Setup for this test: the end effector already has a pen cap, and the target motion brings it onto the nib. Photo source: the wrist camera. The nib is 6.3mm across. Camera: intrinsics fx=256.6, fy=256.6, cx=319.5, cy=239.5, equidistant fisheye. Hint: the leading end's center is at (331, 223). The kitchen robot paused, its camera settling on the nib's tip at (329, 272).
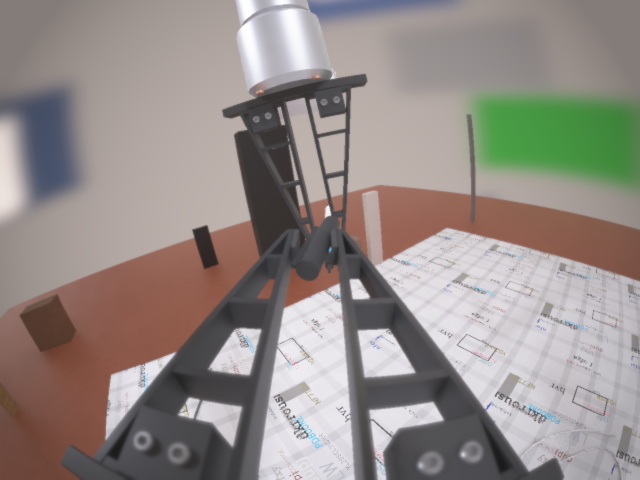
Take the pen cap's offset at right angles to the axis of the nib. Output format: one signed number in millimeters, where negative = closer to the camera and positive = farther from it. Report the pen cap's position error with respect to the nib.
-34.1
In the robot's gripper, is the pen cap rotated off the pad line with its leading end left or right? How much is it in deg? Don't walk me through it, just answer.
13.0° right
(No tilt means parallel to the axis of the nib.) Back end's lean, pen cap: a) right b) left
b
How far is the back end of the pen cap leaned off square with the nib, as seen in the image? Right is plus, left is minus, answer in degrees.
-11.4°
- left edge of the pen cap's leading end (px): (323, 222)
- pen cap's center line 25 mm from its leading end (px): (321, 242)
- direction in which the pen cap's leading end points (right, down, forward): [0.23, -0.43, 0.87]
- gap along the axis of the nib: 1.1 mm
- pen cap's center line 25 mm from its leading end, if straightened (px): (331, 242)
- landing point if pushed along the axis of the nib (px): (331, 222)
